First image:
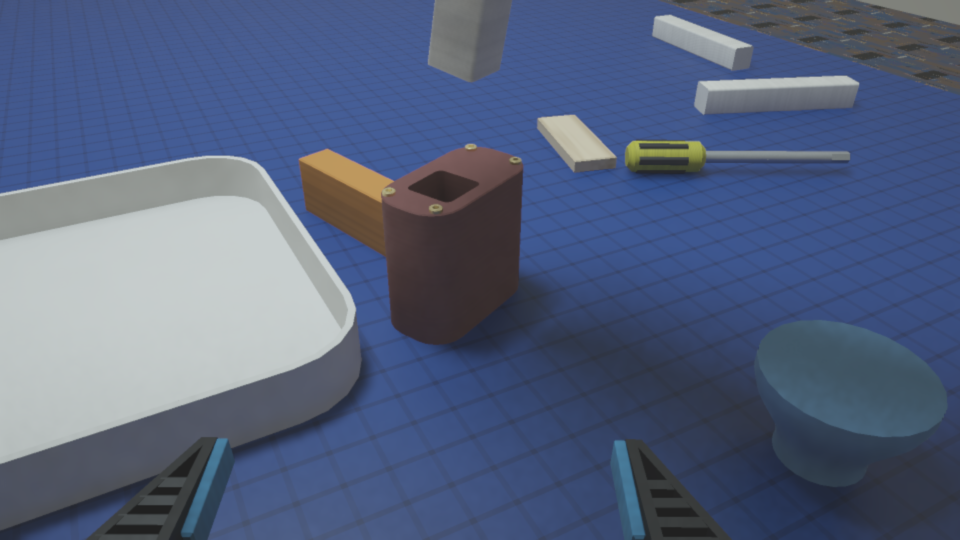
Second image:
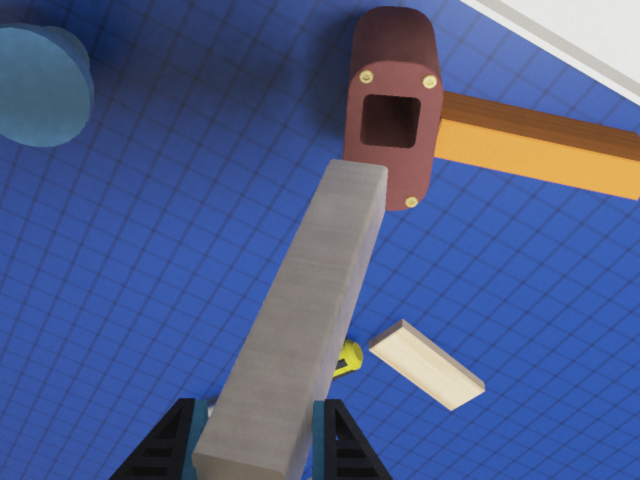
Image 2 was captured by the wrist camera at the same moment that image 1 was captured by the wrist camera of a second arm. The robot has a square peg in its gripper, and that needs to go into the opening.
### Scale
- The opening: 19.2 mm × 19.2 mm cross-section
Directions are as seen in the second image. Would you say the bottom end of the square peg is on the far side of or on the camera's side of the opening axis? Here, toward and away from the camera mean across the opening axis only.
Camera's side
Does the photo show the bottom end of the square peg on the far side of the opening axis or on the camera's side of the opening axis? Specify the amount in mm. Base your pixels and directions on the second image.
Camera's side, 1.2 mm
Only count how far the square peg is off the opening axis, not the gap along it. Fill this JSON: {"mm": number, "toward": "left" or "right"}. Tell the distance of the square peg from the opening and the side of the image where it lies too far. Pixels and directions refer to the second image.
{"mm": 9.6, "toward": "left"}
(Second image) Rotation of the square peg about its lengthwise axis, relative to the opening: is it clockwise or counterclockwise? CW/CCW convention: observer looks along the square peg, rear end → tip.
Counterclockwise
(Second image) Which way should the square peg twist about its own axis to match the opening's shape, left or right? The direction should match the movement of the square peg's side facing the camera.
Right
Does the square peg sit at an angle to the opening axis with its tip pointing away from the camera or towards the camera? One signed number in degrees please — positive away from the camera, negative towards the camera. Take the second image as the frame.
0
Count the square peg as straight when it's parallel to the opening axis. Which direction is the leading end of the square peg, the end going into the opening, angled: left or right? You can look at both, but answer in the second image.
right
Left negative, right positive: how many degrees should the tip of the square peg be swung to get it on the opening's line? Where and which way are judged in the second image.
-10°
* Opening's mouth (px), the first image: [443, 185]
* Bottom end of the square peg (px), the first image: [464, 66]
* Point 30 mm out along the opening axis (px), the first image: [441, 102]
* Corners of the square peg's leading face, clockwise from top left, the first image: [425, 63], [457, 51], [501, 69], [471, 83]
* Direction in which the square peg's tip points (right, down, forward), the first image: [-0.16, 0.78, 0.61]
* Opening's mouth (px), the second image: [389, 121]
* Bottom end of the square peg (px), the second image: [357, 187]
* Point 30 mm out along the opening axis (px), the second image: [390, 167]
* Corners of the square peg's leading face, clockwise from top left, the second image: [329, 158], [388, 166], [384, 215], [328, 207]
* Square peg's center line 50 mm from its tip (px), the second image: [313, 301]
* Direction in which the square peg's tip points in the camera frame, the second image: [0.25, -0.57, 0.78]
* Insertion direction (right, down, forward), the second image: [0.07, -0.58, 0.81]
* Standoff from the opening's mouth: 43.6 mm
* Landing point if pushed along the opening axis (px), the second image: [361, 118]
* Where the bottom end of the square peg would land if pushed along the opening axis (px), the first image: [465, 193]
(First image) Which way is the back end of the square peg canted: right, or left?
It's canted right.
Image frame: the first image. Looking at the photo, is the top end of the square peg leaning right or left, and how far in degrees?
Right, 8°
